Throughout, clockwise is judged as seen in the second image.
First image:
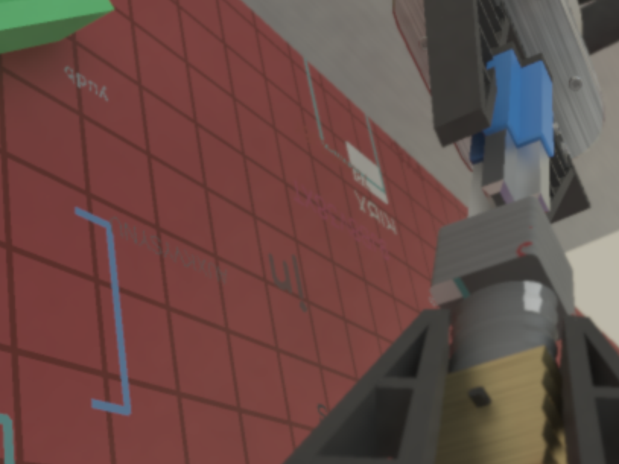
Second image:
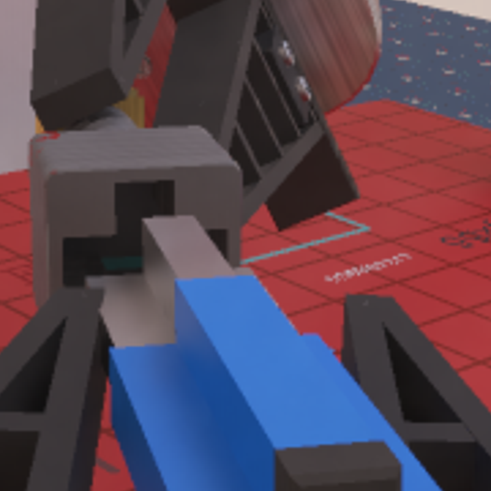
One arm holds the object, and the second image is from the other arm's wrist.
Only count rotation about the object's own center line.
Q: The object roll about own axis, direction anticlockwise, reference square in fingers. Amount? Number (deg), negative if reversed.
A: -26

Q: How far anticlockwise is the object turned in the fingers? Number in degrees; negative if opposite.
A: -26

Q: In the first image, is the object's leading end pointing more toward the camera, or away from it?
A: Away
